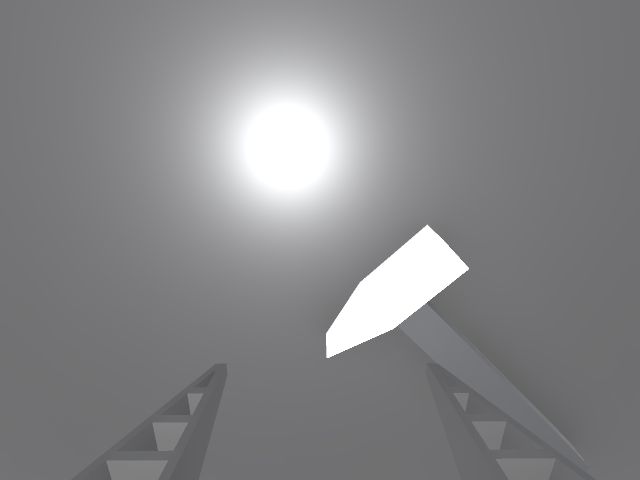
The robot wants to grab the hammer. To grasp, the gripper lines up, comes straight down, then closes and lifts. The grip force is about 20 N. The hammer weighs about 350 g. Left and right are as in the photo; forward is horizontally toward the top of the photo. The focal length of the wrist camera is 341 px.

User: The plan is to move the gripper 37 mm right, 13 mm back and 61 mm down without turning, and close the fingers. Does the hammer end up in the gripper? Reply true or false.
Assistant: false

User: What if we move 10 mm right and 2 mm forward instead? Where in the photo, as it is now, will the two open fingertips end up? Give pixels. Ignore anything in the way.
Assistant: [256, 364] and [456, 363]

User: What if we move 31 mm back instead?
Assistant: [234, 435] and [418, 435]

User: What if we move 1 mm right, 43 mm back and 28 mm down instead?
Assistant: [251, 402] and [400, 402]

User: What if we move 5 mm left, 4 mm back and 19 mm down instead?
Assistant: [227, 345] and [398, 345]

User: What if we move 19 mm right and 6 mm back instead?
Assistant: [281, 382] and [477, 381]

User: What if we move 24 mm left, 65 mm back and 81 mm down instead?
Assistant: [230, 365] and [340, 364]

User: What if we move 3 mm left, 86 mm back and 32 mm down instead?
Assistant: [250, 460] and [384, 460]
